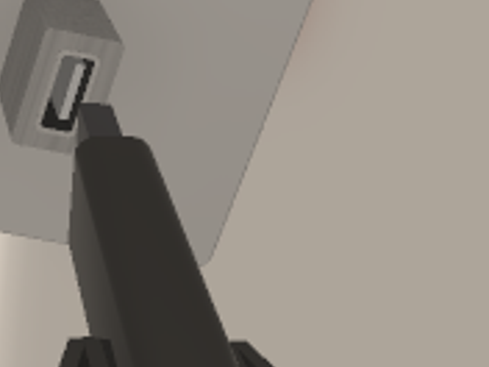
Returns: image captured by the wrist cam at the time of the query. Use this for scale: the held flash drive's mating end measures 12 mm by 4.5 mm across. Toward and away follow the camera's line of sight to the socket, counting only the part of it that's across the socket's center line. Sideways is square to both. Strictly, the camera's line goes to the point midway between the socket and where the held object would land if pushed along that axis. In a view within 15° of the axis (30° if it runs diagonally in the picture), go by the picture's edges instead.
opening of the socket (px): (67, 93)
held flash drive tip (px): (92, 141)
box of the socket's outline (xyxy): [39, 54, 95, 132]
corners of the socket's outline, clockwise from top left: (63, 54), (95, 60), (71, 132), (39, 126)
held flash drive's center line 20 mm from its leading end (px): (121, 237)
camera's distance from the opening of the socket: 16.0 cm
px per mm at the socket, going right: 6.6
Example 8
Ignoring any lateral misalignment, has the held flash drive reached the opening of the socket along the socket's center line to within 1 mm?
no
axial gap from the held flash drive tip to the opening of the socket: 14.1 mm
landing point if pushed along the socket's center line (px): (70, 87)
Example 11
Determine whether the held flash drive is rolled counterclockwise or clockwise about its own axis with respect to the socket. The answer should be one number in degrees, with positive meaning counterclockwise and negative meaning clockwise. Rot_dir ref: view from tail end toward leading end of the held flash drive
13
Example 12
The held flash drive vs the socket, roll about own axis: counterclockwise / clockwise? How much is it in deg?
counterclockwise, 13°
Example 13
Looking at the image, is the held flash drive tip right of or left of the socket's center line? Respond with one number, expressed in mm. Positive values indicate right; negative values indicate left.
0.7
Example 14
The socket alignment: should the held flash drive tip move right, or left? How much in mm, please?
left, 0.7 mm
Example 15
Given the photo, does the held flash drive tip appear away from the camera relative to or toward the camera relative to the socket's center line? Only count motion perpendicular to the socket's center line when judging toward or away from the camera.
toward
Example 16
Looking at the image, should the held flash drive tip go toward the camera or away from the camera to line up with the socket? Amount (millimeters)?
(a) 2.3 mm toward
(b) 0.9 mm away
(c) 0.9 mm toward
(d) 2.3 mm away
b
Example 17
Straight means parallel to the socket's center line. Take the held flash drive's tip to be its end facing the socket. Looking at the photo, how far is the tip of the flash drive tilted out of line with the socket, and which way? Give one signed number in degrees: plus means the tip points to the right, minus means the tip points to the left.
3°
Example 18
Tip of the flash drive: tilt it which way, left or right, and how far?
3° to the left
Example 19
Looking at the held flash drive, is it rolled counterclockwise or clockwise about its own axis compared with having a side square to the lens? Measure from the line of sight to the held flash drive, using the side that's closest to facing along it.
clockwise
